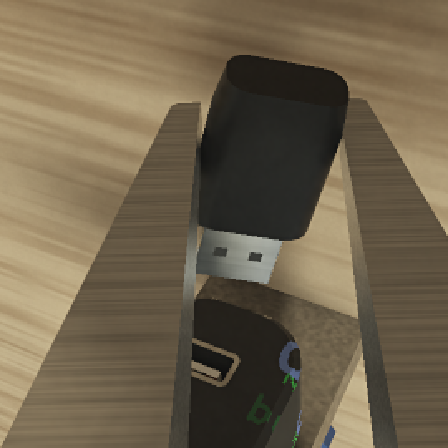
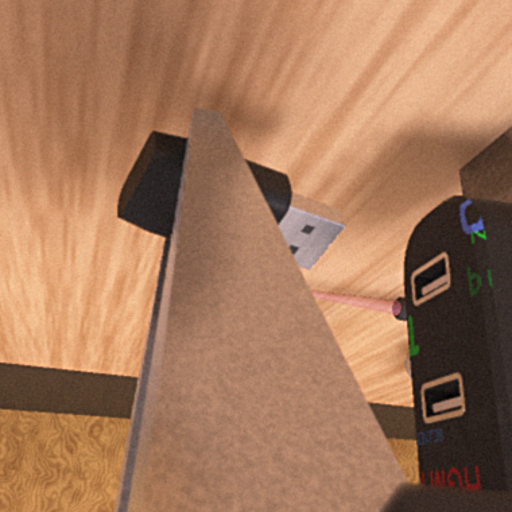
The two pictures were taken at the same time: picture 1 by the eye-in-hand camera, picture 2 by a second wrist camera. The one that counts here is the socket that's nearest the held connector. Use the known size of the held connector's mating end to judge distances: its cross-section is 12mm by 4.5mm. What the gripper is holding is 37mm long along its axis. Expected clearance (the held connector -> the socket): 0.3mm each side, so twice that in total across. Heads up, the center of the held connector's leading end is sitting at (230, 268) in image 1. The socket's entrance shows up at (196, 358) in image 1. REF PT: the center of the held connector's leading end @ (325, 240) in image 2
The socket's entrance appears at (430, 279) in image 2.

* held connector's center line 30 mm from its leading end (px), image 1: (275, 120)
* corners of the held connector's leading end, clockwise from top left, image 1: (192, 251), (267, 262), (268, 285), (191, 273)
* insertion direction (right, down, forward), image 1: [0.03, 0.81, 0.58]
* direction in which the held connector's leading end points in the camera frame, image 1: [-0.22, 0.79, 0.58]
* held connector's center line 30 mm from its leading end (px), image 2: (173, 187)
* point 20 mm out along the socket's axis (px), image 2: (328, 266)
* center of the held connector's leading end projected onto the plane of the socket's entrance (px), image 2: (445, 256)
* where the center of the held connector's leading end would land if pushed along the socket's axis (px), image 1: (235, 360)

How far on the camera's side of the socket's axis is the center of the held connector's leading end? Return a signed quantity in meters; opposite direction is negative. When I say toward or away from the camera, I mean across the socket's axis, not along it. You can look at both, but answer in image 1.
+0.0012

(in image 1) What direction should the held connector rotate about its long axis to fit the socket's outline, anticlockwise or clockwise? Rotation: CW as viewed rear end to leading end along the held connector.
clockwise

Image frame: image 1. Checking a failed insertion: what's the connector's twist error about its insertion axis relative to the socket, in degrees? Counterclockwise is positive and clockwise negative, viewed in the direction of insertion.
26°

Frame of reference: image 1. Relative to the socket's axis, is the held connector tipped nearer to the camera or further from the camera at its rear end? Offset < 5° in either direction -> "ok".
ok

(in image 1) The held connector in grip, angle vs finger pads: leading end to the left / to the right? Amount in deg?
left, 14°

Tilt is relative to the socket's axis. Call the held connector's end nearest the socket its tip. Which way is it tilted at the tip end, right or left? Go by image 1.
left

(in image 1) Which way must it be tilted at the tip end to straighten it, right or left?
right
